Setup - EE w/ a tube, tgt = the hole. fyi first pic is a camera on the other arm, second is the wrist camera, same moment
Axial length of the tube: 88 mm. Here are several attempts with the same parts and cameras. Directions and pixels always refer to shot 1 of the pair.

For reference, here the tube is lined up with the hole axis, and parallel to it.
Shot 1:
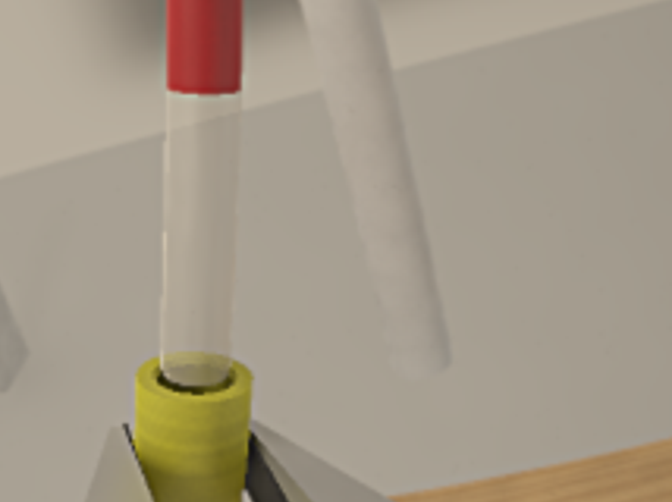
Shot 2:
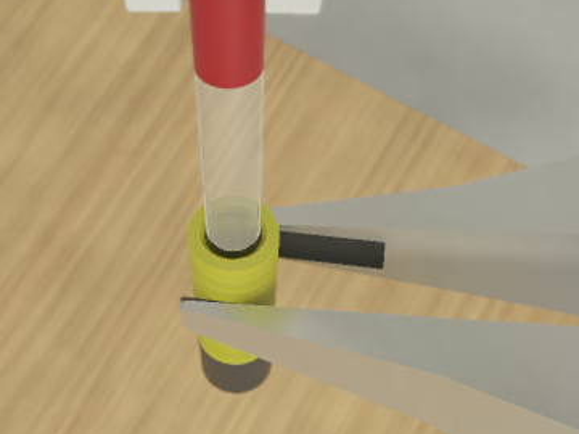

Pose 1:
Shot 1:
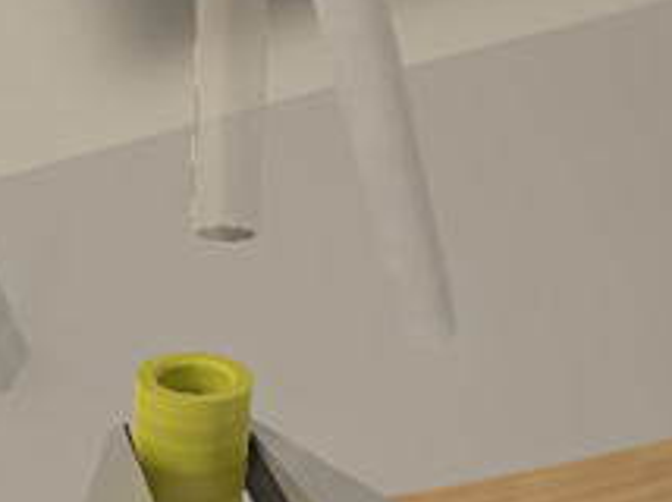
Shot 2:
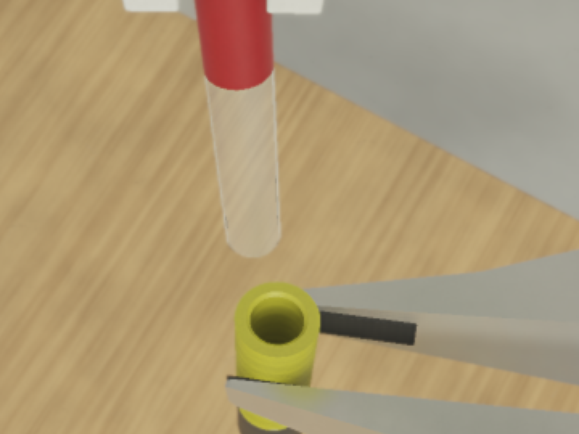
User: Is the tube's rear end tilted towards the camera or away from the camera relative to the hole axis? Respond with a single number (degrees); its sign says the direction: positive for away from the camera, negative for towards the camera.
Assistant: 4

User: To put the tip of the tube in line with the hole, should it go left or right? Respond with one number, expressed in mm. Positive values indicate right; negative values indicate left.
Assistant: -4
